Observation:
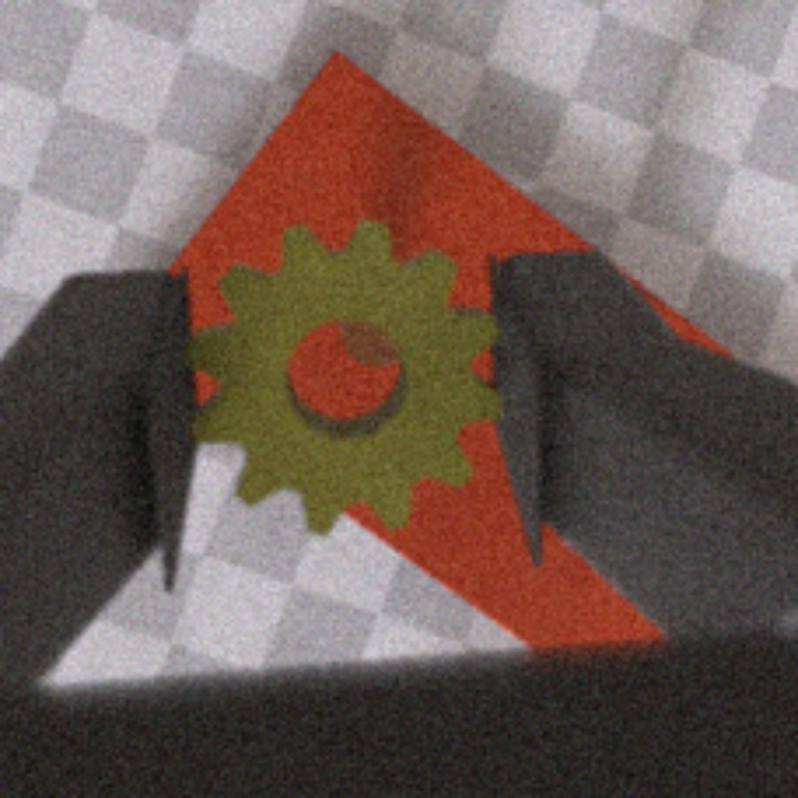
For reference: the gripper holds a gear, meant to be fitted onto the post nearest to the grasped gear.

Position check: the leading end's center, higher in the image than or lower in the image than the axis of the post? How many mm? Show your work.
Leading end at [343, 363], post at [377, 330]
Gap along the axis ≈ 44.7 mm
Pushed straight on, it lands at [340, 333]
Its miss has a component of 2.6 px down in the image
Scale that way ≈ 8.8 px/mm
Offset = 2.6 / 8.8 = 0.3 mm
So: lower, 0.3 mm
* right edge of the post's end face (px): [413, 330]
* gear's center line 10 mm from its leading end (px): [346, 374]
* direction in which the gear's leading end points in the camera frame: [-0.16, -0.08, 0.98]
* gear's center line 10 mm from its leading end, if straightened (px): [345, 372]
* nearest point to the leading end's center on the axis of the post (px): [391, 359]
